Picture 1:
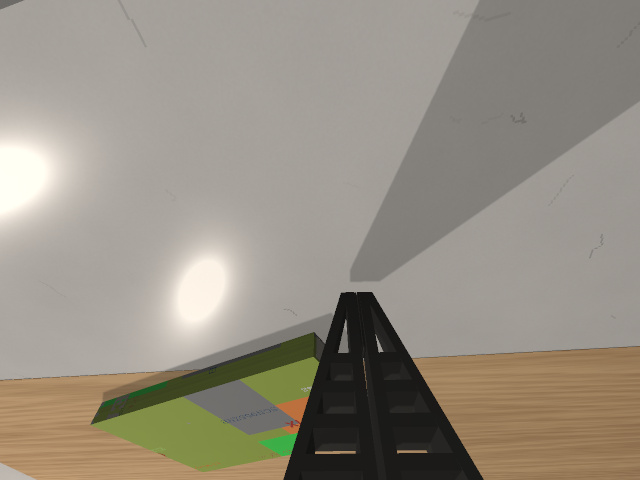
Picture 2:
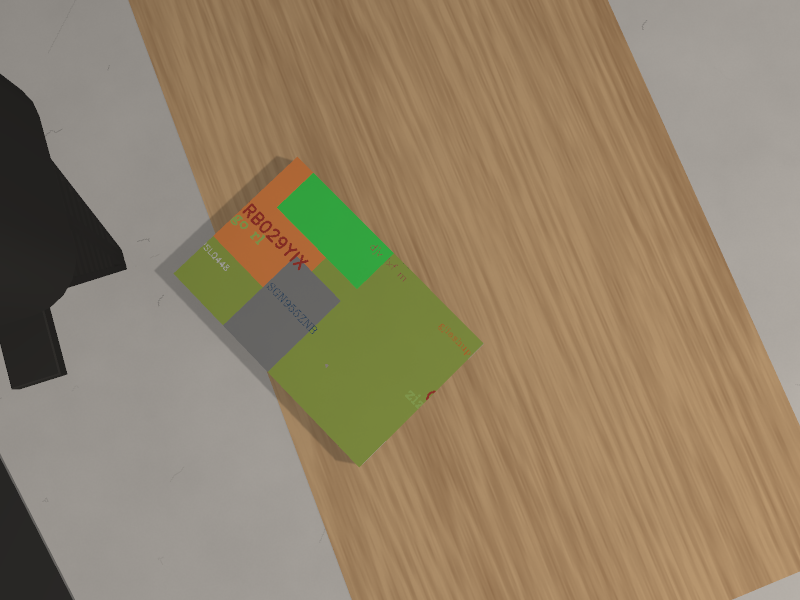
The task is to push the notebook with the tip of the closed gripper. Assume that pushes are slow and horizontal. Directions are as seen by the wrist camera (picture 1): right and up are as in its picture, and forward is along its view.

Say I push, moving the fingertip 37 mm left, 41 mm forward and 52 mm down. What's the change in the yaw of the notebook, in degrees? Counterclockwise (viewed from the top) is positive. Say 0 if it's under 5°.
0
